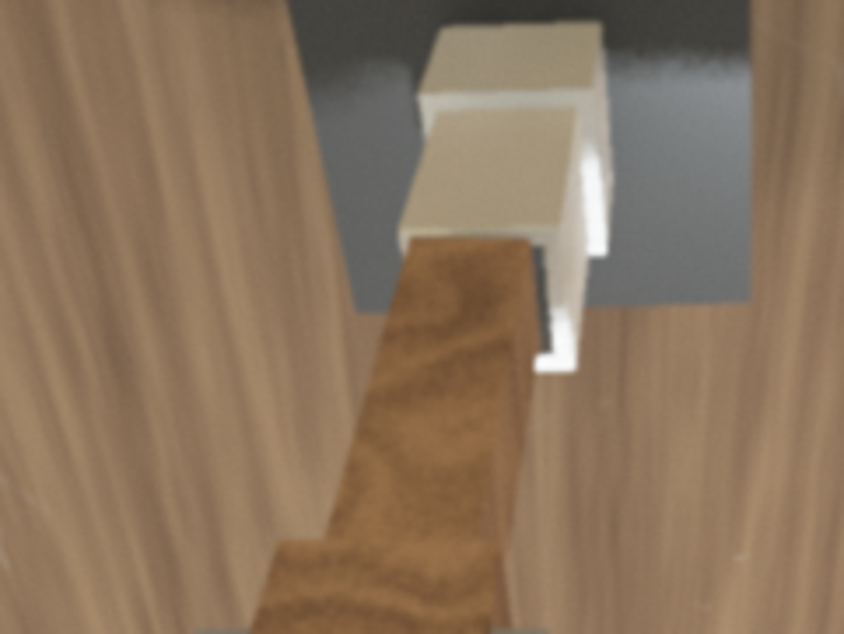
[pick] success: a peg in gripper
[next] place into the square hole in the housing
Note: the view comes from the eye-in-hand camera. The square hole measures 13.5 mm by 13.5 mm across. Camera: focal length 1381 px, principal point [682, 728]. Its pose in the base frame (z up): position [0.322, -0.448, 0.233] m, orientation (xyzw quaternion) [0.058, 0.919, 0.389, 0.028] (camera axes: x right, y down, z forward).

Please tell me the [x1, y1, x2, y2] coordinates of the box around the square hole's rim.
[420, 246, 554, 358]
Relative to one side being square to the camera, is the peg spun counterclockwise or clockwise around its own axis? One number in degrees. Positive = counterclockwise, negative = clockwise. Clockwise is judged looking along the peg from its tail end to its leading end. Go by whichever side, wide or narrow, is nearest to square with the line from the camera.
+17
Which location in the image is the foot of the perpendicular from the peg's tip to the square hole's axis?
[487, 316]
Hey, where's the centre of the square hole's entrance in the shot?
[489, 304]
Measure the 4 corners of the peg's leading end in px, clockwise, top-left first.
[416, 238], [526, 239], [535, 335], [431, 334]
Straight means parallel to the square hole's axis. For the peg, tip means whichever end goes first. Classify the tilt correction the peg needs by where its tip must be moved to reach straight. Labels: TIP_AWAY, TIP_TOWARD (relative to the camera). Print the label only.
TIP_AWAY
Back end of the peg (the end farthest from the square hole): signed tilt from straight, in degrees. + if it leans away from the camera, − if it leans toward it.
3°
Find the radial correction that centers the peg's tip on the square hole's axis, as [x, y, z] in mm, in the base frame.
[-0.3, 3.5, 0.0]
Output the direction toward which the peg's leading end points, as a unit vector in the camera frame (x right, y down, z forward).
[0.02, -0.76, 0.65]
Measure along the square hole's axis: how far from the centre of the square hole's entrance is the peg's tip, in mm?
3 mm
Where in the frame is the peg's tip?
[477, 288]
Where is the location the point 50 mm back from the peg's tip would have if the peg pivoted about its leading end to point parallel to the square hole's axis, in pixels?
[413, 578]
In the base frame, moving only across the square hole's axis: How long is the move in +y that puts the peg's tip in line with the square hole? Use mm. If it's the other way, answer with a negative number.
+3
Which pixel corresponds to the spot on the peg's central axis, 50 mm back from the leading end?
[410, 604]
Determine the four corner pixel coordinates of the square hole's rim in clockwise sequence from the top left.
[420, 249], [542, 246], [554, 355], [440, 358]
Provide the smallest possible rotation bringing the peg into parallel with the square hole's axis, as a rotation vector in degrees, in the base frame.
[3, -1, 0]
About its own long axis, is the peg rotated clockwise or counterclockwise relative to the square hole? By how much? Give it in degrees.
Clockwise, 2°
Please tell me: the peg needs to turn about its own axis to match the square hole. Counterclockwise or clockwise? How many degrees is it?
Counterclockwise, 2°
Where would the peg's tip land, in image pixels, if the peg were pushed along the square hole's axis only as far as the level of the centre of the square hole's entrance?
[480, 276]
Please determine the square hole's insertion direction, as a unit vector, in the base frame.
[0.00, 0.00, -1.00]
